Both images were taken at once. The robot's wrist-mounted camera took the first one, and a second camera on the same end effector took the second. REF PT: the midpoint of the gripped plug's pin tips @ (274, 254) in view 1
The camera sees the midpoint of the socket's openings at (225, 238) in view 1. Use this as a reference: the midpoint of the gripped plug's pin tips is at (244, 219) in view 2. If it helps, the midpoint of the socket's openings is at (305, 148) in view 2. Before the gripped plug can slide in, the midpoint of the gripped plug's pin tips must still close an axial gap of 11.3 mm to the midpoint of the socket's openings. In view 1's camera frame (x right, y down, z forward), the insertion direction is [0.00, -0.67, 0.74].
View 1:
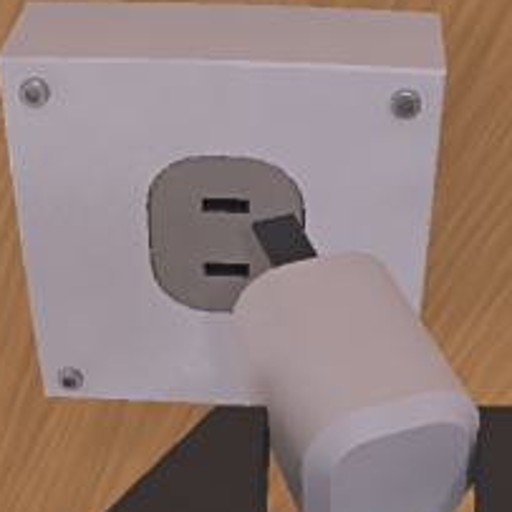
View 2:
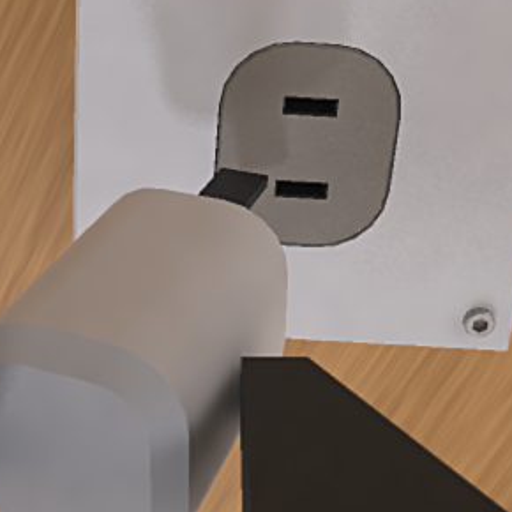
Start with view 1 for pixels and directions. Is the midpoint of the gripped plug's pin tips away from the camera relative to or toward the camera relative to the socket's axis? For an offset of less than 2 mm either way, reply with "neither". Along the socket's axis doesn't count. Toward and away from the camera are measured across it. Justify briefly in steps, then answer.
View 1: leading end at (274, 254), socket at (225, 238)
View 2: leading end at (244, 219), socket at (305, 148)
Let g be the gap along the axis, d the offset away from view 1's camera, and s the offset to the right in view 1
s ≈ 7.8 mm
In view 1 it looks 1.4 mm out along the axis: 0.59 g + 0.8 d - 0.03 s = 1.4
In view 2 it looks 7.5 mm out along the axis: 0.42 g - 0.84 d - 0.34 s = 7.5
Solving: g = 11.4 mm, d = -6.4 mm
Final answer: Toward

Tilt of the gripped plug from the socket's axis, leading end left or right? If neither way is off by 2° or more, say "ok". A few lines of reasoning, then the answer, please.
Leading end at (274, 254)
50 mm back along its center line: (399, 486)
If it were straight, that would be at (250, 505)
The difference has a component of 146.5 px right
At about 8.32 px/mm, that's 146.5 / 8.32 = 17.6 mm
Its rear end leans asin(17.6 / 50) = 21° that way, so its leading end points left
Final answer: Left

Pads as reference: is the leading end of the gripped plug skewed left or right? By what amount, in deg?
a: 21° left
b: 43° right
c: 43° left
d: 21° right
a

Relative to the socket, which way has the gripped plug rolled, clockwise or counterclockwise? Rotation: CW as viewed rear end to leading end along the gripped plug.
Counterclockwise
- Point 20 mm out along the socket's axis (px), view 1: (213, 317)
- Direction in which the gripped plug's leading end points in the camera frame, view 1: [-0.36, -0.63, 0.69]
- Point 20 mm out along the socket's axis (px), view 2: (318, 217)
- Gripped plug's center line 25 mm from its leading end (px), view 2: (169, 317)
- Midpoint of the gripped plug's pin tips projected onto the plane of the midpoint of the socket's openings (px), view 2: (242, 180)
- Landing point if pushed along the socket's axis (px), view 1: (279, 212)

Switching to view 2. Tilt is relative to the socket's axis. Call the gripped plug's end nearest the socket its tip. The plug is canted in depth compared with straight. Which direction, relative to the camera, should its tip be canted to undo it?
Toward the camera

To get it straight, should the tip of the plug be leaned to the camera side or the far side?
Lean it 3° to the camera side.

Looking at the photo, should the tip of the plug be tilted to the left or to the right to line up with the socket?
To the left.

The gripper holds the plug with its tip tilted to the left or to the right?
The tip is tilted to the right.
